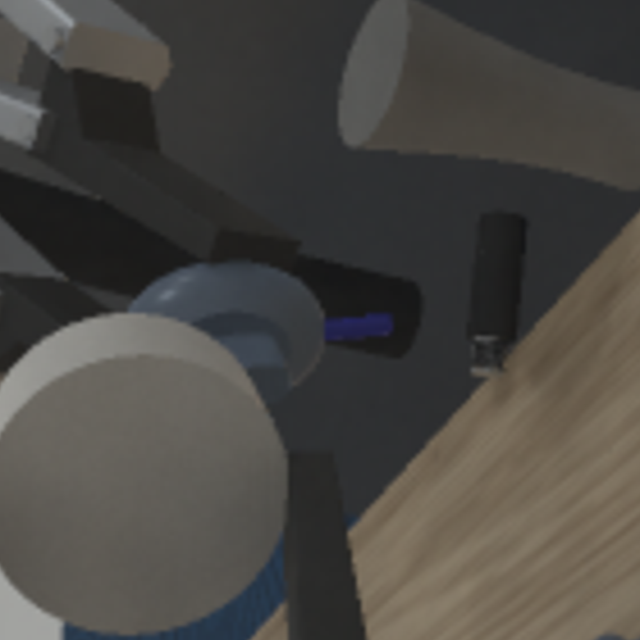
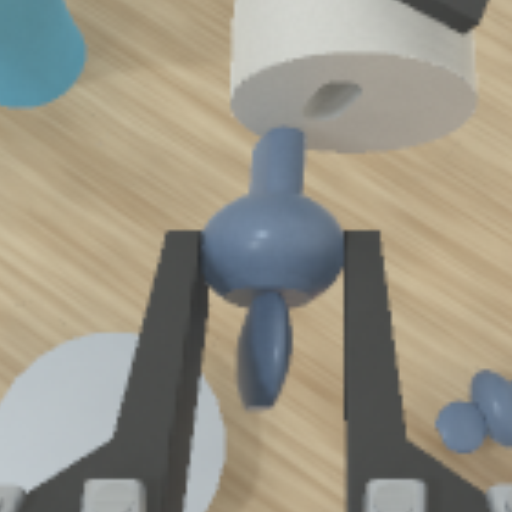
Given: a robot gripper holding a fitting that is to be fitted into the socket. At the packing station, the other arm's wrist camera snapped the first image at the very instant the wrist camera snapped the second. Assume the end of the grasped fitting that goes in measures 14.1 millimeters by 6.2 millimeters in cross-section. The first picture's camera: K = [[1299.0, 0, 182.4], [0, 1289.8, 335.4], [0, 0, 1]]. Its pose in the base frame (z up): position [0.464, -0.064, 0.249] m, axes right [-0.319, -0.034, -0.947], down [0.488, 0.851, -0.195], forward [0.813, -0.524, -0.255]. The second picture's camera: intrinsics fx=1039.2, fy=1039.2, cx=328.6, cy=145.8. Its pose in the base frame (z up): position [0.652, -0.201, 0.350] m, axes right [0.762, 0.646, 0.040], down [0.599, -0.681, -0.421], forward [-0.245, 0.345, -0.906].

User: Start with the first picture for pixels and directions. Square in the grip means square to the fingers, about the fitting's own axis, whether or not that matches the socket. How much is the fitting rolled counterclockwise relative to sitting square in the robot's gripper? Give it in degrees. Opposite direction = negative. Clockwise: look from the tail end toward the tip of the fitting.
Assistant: -22
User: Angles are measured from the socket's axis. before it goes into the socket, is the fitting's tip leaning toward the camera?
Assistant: no
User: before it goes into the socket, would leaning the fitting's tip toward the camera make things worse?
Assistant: no
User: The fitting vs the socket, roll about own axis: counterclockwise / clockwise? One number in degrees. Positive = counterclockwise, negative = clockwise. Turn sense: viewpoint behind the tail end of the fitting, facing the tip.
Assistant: -1
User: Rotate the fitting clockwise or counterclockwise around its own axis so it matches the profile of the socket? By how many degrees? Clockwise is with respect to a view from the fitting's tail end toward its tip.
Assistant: Counterclockwise, 1°
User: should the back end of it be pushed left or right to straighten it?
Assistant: left
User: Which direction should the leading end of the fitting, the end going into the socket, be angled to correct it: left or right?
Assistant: right
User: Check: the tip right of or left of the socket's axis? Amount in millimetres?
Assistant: Right, 16.8 mm
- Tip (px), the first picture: (240,387)
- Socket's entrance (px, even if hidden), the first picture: (116,419)
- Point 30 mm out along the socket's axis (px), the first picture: (100,344)
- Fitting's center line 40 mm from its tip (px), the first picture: (206,287)
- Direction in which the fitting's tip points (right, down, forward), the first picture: [0.10, 0.37, -0.93]
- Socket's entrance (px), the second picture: (331,101)
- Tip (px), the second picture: (279,141)
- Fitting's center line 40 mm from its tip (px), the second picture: (259,391)
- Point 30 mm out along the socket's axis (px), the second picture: (330,299)
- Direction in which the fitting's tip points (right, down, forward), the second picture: [0.05, -0.93, 0.36]
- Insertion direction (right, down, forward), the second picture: [0.00, -0.93, 0.37]
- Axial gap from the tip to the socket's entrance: 0.4 mm
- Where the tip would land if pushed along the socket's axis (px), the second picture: (279,138)
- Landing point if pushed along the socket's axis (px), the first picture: (241,389)
